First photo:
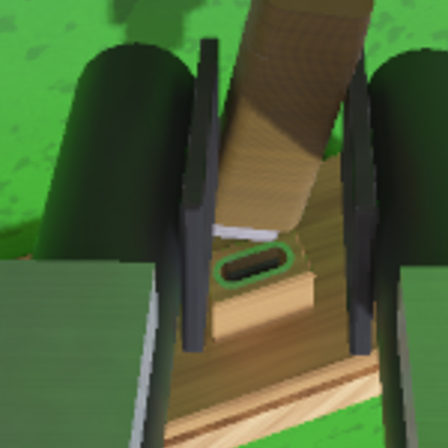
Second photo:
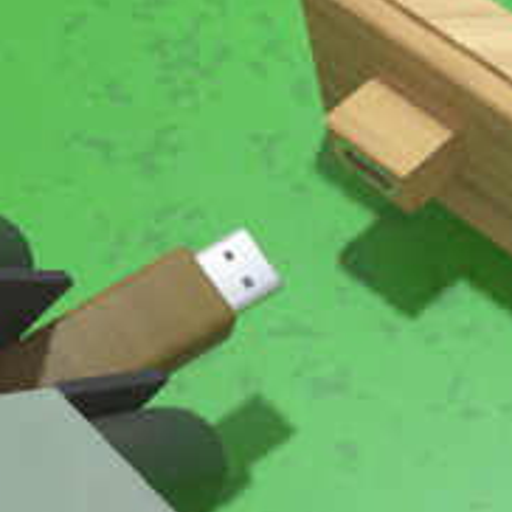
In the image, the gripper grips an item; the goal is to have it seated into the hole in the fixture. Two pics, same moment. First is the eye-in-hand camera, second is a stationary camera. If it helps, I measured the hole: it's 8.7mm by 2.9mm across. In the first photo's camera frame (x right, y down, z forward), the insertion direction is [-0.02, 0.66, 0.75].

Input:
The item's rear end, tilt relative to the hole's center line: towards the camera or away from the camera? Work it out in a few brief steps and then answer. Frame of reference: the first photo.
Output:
If it were straight, the item would be seen about 30° from end-on
It's seen about 29° from end-on
Its rear end leans 30 - 29 = 1° towards the camera, so its tip points away from the camera
Answer: towards
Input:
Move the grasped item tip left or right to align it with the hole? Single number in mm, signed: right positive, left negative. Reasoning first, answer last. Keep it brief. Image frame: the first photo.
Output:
Tip at [241, 229], hole at [253, 264]
Gap along the axis ≈ 18.3 mm
Pushed straight in, it lands at [242, 306]
Its miss has a component of 11.3 px left
Scale that way ≈ 8.15 px/mm
Offset = 11.3 / 8.15 = 1.4 mm
Answer: +1.4
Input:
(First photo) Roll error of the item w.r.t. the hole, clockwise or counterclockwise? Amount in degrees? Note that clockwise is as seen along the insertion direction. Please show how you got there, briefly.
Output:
Across its tip, its midline runs from [205, 226] to [277, 233]
Matched to the hole, that would run from [207, 238] to [275, 221]
So it's rolled about 22° clockwise
Answer: 22° clockwise
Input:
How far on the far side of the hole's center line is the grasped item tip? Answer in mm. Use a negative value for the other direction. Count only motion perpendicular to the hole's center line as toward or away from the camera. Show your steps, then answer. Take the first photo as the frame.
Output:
The first photo: tip at [241, 229], hole at [253, 264]
The second photo: tip at [262, 257], hole at [365, 168]
Let g be the gap along the axis, d the offset away from the first photo's camera, and s the offset to the right in the first photo
s ≈ -1.4 mm
In the first photo it looks 3.9 mm out along the axis: 0.48 g + 0.88 d + 0.01 s = 3.9
In the second photo it looks 14.9 mm out along the axis: 0.93 g + 0.36 d + 0.08 s = 14.9
Solving: g = 18.3 mm, d = -5.5 mm
Answer: -5.5
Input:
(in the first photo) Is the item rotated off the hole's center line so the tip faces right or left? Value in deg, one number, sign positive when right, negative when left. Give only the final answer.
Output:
-9
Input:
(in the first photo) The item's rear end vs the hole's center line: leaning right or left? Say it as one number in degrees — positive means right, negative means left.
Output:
+9
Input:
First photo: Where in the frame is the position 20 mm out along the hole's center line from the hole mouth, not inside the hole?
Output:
[253, 178]
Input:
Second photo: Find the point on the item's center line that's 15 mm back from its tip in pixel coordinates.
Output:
[144, 328]
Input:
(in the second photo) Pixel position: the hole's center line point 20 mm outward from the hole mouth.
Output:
[238, 276]
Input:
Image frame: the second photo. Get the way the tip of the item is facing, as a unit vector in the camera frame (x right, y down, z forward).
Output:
[0.74, -0.47, 0.47]
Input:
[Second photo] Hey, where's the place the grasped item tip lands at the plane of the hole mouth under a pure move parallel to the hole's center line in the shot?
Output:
[380, 156]
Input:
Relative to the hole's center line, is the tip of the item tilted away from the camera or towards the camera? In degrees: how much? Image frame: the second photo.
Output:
0°
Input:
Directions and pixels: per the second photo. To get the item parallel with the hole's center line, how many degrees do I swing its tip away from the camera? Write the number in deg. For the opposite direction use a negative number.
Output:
0
